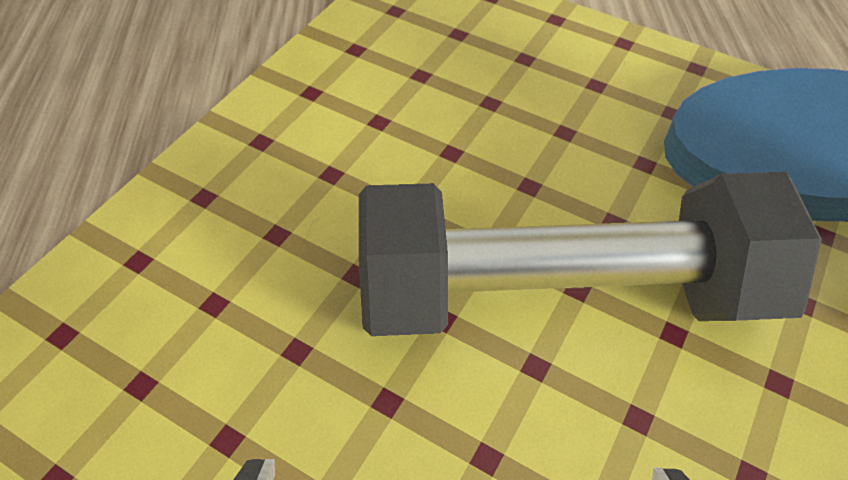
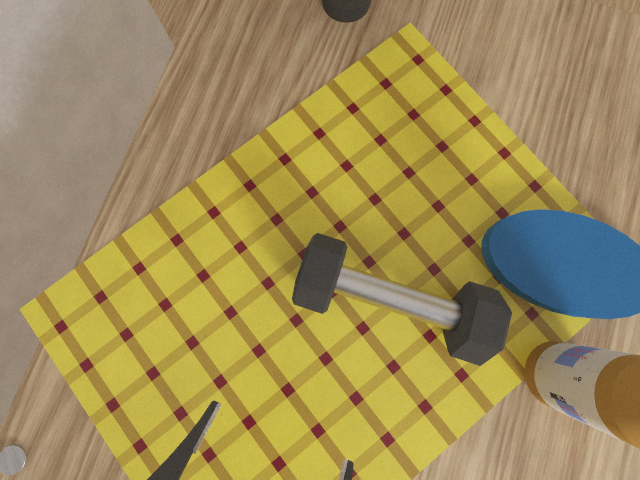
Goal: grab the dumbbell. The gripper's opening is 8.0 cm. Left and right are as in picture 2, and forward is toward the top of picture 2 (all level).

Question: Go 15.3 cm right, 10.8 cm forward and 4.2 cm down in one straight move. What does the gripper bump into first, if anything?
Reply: Nothing
